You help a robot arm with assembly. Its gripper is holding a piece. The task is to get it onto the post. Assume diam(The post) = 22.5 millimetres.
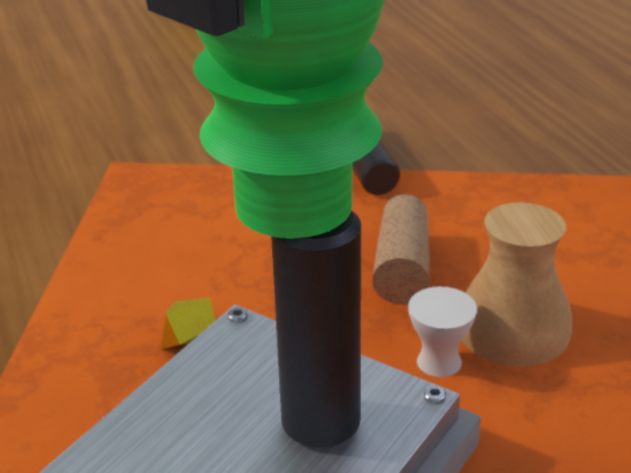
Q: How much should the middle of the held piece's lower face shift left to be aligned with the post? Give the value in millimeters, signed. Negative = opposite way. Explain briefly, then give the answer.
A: Lower end at (293, 206), post at (315, 218)
Gap along the axis ≈ 0.6 mm
Pushed straight on, it lands at (294, 208)
Its miss has a component of 21.4 px left
Scale that way ≈ 4.02 px/mm
Offset = 21.4 / 4.02 = 5.3 mm
Answer: -5.3
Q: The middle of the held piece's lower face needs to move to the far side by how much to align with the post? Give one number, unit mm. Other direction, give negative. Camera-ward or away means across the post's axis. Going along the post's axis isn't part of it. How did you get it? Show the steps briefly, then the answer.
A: Lower end at (293, 206), post at (315, 218)
Gap along the axis ≈ 0.6 mm
Pushed straight on, it lands at (294, 208)
Its miss has a component of 10.2 px to the far side
Scale that way ≈ 2.15 px/mm
Offset = 10.2 / 2.15 = 4.7 mm
Answer: -4.7
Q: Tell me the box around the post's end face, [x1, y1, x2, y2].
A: [278, 198, 352, 238]
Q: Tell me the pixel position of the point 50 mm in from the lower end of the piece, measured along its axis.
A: (286, 16)
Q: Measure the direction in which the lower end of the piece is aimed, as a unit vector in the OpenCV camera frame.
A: [0.02, 0.83, 0.56]
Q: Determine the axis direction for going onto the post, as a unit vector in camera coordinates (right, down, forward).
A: [0.02, 0.83, 0.56]
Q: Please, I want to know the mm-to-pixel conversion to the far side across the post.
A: 2.2
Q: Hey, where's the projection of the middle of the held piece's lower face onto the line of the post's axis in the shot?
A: (315, 216)
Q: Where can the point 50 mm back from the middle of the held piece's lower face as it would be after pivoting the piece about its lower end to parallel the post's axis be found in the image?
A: (286, 16)
